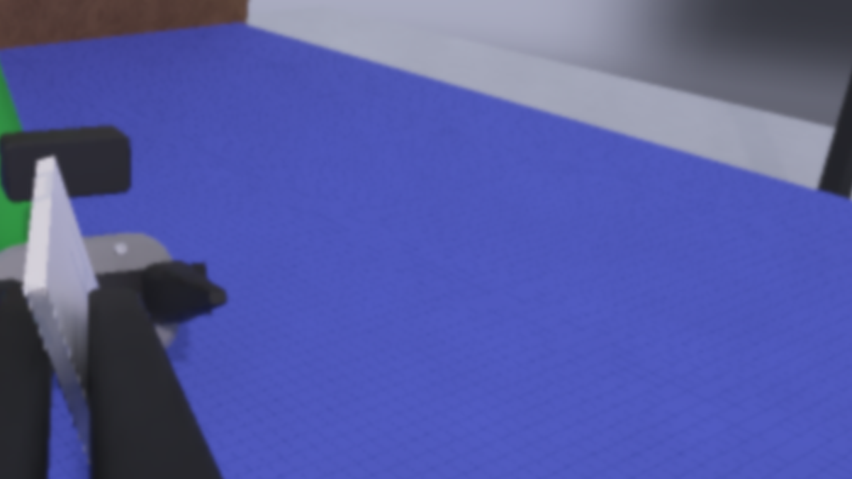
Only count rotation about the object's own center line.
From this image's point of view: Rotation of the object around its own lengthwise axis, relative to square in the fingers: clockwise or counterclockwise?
Counterclockwise
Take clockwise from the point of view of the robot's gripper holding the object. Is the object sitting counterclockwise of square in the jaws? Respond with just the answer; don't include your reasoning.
Yes
